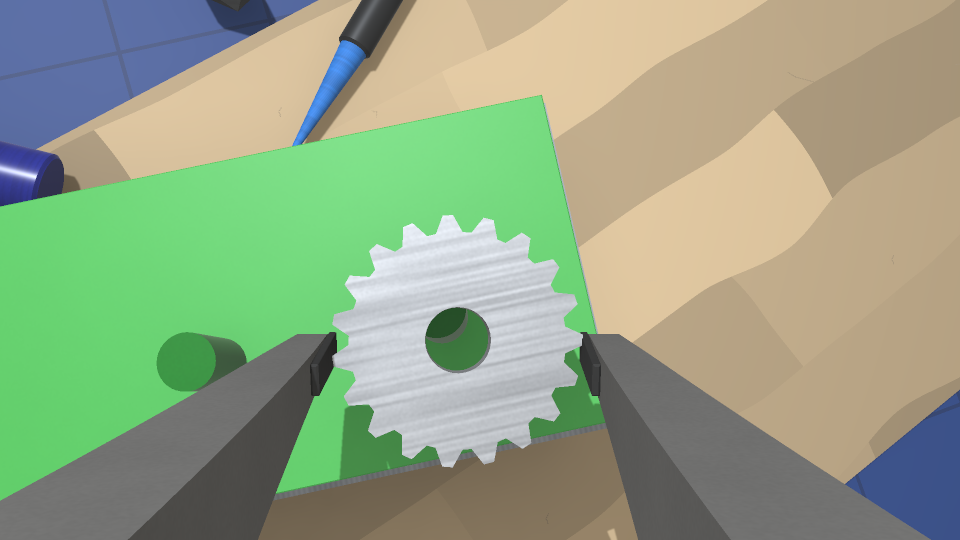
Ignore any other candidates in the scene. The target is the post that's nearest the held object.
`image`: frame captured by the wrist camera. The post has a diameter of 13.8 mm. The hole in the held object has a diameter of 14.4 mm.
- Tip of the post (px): [436, 308]
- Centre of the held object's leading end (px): [456, 339]
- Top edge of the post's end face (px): [436, 279]
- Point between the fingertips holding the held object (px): [458, 346]
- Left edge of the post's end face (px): [407, 308]
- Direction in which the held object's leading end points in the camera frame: [-0.05, 0.06, 1.00]
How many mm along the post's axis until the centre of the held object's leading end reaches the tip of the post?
Unclear when looking along the axis: probably 0 to 21 mm. A look from the side would settle it.
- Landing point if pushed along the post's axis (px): [457, 339]
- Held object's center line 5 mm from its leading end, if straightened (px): [456, 337]
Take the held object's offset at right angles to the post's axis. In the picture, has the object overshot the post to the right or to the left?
It has overshot to the right.
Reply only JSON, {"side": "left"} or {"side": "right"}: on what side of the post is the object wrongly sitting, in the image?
{"side": "right"}
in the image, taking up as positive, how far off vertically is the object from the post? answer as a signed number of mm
-7 mm
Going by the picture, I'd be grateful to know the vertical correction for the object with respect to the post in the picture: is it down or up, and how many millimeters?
Up, 7 mm
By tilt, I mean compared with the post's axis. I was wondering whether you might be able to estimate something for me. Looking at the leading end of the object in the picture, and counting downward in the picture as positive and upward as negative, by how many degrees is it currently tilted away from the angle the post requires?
-4.2°
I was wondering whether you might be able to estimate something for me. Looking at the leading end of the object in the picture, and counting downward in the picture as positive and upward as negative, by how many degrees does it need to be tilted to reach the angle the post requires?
+4.2°
